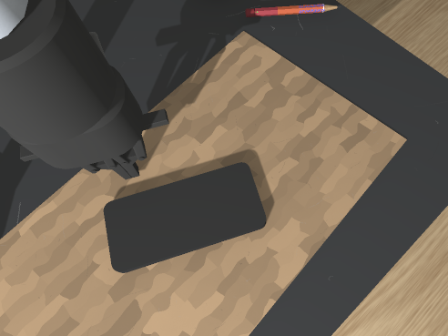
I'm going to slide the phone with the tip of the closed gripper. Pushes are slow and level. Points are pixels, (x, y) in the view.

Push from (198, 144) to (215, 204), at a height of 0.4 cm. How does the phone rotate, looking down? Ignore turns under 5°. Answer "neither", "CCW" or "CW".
CW
